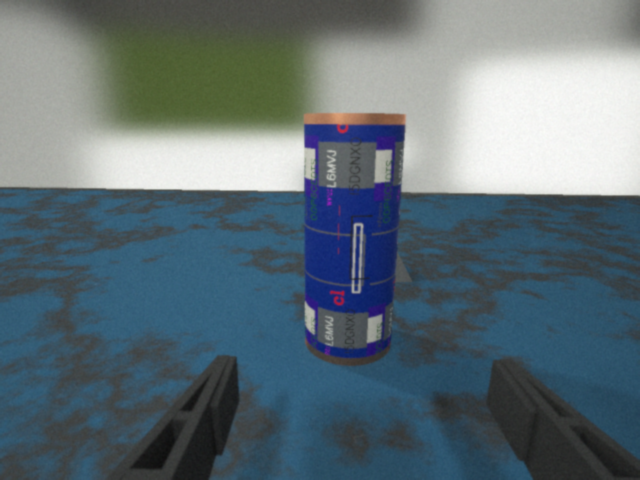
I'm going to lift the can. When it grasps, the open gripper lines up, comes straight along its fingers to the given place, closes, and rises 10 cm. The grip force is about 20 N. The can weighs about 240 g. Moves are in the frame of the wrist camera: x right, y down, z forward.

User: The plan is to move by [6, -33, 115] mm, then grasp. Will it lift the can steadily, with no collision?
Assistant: Yes

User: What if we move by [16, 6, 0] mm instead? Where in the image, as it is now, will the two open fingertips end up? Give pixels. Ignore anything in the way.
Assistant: [300, 403] and [551, 407]

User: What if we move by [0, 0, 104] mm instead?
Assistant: [280, 306] and [400, 307]
